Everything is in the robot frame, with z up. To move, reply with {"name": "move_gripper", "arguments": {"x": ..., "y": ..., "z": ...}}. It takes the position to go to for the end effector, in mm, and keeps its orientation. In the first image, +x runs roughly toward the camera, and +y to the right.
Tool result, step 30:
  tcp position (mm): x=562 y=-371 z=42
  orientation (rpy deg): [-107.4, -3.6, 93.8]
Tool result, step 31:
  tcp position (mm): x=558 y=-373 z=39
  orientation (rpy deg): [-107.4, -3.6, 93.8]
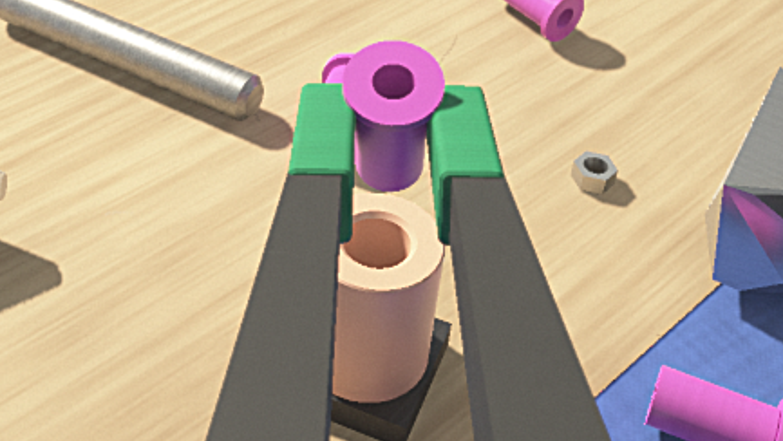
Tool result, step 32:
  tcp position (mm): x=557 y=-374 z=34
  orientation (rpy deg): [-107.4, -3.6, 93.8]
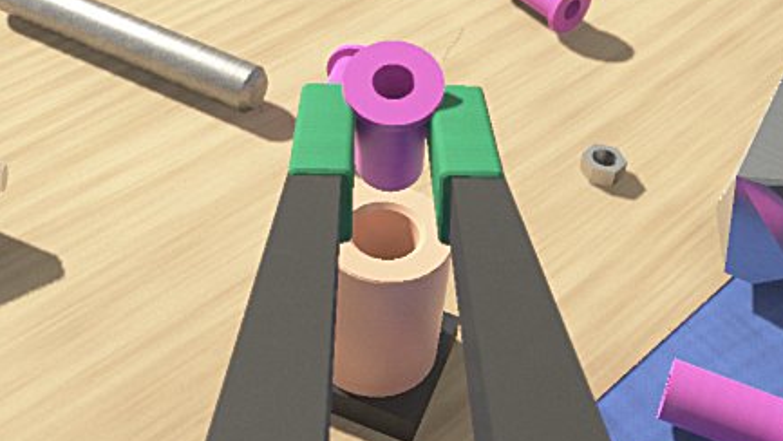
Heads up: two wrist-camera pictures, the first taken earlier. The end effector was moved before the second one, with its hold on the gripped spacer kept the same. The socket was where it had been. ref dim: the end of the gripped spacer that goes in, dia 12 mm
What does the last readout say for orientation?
[-107.4, -3.6, 93.8]

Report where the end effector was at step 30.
x=562 y=-371 z=42

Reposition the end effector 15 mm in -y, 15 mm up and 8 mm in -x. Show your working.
Now at x=557 y=-374 z=34
Move by x=-8 y=-15 z=15
x: 557 - 8 = 549
y: -374 - 15 = -389
z: 34 + 15 = 49
So: {"name": "move_gripper", "arguments": {"x": 549, "y": -389, "z": 49}}
